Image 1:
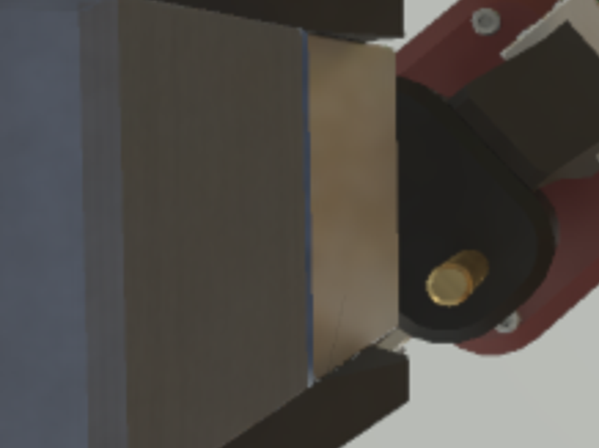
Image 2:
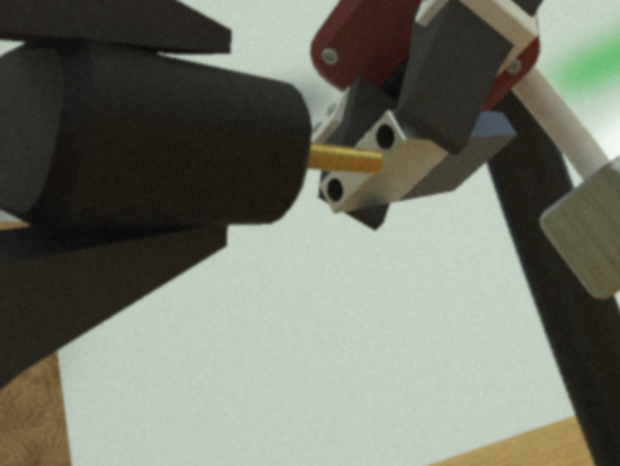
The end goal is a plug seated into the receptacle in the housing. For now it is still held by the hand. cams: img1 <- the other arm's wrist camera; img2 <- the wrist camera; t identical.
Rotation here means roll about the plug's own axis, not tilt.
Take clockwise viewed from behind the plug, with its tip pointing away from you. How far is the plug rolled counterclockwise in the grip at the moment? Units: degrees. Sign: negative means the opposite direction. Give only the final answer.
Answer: 0
